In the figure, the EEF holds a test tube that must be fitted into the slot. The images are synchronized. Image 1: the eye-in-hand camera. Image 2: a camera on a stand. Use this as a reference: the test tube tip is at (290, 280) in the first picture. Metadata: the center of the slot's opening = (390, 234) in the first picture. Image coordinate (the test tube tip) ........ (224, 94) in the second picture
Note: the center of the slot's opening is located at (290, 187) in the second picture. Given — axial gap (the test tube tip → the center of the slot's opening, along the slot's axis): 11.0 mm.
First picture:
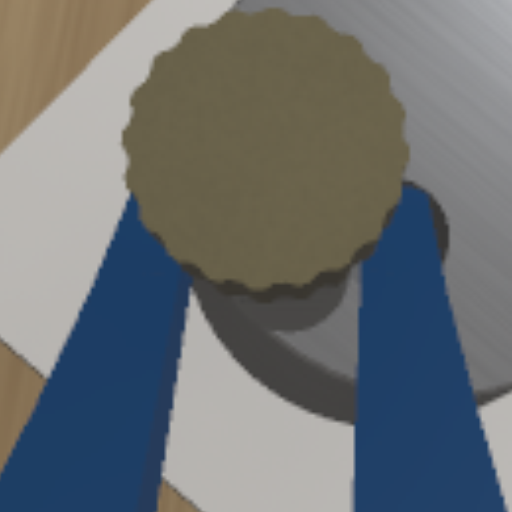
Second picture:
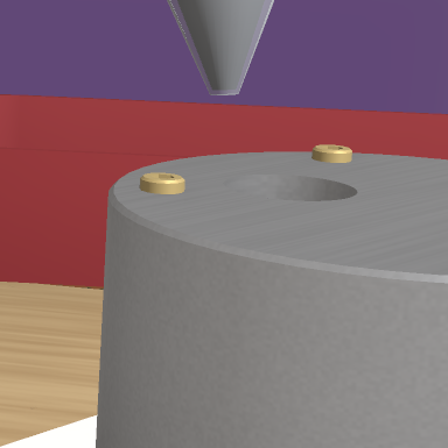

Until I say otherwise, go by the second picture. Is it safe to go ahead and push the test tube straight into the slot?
Not yet. Tilt the test tube's back end 6 degrees right and 5 degrees to the near side, pivoting on its tip. Shift the test tube 11.0 mm right and 16.6 mm to the near side. Then slide it straight in.
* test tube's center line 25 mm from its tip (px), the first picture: (287, 263)
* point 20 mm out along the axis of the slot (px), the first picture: (409, 205)
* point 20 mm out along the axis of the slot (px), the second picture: (301, 51)
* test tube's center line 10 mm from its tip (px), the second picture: (222, 30)
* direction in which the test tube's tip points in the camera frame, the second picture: [0.05, 0.98, 0.18]
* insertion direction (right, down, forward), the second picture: [-0.04, 0.96, 0.28]
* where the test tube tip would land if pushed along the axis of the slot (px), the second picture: (219, 162)
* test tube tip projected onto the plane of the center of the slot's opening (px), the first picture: (284, 293)
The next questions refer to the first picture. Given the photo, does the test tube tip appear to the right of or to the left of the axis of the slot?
left
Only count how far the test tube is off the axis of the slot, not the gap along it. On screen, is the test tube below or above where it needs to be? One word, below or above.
below
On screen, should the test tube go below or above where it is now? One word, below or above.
above
